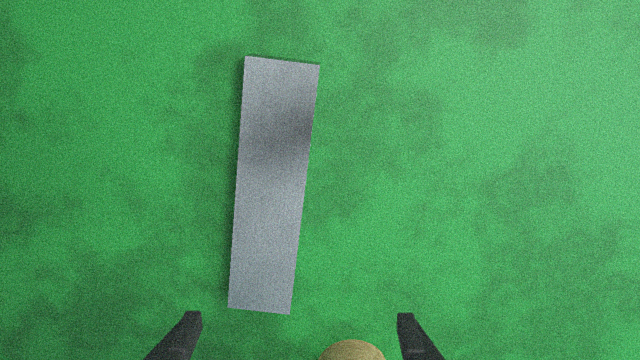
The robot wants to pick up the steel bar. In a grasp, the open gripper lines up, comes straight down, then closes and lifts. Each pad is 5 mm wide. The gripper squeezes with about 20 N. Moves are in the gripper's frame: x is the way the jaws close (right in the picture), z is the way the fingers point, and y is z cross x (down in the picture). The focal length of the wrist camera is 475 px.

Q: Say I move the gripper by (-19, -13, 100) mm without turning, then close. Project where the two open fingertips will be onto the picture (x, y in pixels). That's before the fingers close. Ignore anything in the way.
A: (211, 184) and (335, 185)

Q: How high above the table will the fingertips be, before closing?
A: 5 mm

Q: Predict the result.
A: It's held firmly, and lifts cleanly.
